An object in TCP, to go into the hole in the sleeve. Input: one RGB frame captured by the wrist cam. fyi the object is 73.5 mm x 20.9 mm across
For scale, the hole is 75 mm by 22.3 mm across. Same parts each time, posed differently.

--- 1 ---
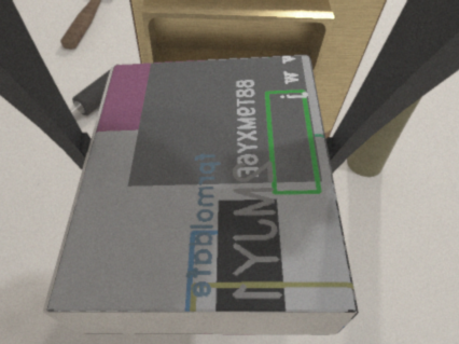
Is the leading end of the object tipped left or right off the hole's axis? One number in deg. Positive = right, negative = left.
1.5
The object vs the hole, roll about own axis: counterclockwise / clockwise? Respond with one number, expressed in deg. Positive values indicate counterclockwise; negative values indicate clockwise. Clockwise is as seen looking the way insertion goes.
5.2
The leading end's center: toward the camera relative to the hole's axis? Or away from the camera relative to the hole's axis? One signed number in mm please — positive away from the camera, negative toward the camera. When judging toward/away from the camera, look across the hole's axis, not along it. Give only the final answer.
-3.4
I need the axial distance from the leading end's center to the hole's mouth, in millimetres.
30.5 mm

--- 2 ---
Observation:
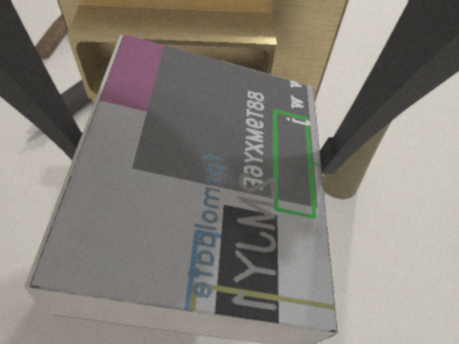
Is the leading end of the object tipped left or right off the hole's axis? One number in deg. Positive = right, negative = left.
3.3
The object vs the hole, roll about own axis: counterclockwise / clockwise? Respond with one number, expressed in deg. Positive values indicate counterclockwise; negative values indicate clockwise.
-11.3
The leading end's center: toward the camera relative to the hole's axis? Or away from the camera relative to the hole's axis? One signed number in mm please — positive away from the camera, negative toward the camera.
-3.5
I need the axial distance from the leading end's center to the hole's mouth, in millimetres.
10.2 mm

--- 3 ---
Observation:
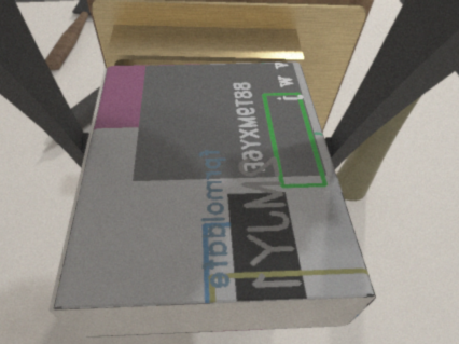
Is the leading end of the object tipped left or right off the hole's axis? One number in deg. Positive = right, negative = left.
-1.9
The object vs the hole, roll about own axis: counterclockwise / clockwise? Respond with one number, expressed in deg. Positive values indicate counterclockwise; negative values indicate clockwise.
1.3
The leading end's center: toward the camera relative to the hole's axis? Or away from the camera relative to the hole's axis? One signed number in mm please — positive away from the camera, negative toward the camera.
-6.9
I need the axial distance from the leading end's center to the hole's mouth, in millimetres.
12.3 mm

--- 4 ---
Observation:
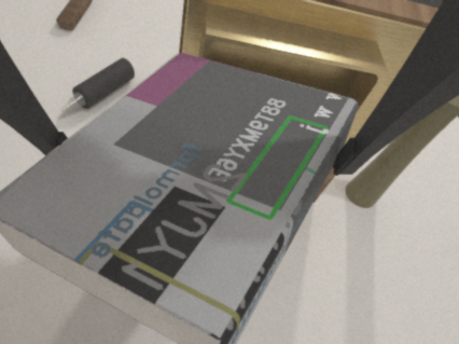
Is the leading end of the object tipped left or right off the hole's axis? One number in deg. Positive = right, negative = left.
26.7
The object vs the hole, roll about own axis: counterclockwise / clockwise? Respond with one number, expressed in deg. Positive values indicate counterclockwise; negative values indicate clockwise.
13.7
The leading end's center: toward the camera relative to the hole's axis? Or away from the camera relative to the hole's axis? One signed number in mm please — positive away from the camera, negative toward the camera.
-10.5
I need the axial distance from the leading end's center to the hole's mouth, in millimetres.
20.0 mm

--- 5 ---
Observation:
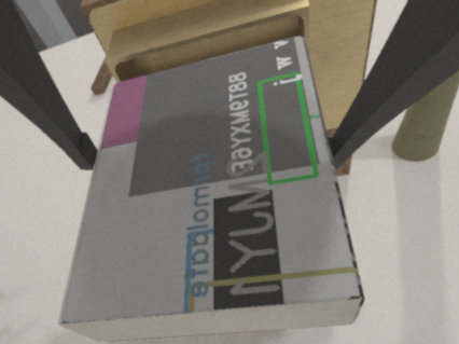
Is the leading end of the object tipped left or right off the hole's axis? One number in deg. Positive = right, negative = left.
0.0
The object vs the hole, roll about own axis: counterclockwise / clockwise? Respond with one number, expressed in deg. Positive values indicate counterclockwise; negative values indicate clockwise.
0.0
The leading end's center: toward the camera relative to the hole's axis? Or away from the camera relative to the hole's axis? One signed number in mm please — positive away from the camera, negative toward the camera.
0.4
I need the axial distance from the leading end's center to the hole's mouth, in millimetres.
10.6 mm

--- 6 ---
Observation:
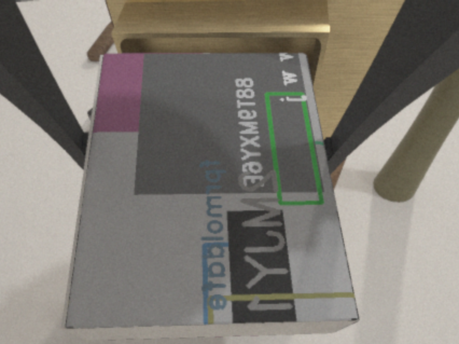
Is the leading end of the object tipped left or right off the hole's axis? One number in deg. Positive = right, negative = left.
-9.1
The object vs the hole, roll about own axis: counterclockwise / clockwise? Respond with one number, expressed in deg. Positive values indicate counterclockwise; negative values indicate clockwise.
-5.4
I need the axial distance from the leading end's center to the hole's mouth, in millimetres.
7.7 mm

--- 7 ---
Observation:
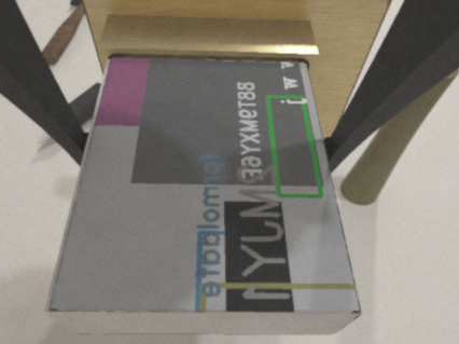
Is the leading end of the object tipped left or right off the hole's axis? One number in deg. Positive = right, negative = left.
0.0
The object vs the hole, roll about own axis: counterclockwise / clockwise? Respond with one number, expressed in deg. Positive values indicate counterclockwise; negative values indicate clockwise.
0.0
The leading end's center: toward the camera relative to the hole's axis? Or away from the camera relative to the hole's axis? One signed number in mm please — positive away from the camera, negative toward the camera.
0.0
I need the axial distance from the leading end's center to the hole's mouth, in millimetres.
1.0 mm
